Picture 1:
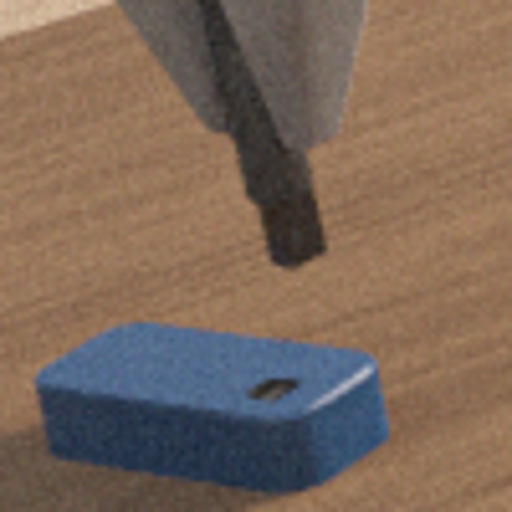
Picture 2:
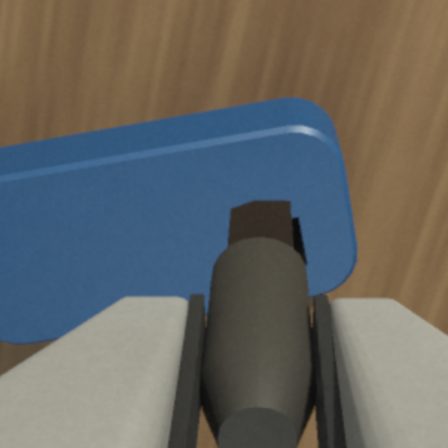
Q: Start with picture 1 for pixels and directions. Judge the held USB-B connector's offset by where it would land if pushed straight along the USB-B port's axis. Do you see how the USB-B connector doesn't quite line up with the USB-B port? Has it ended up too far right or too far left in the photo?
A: It's ended up too far right.
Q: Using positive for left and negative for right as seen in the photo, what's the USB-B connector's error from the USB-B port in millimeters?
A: -8.2 mm
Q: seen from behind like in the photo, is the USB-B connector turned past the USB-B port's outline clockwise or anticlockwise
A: clockwise
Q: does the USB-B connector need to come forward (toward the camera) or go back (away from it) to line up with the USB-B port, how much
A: forward, 9.6 mm
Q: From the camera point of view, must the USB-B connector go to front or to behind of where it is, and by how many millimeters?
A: To front, 9.6 mm
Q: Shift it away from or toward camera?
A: Toward
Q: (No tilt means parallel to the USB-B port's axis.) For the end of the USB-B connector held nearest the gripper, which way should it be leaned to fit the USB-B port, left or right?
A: right
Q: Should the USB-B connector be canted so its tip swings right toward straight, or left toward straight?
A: Left
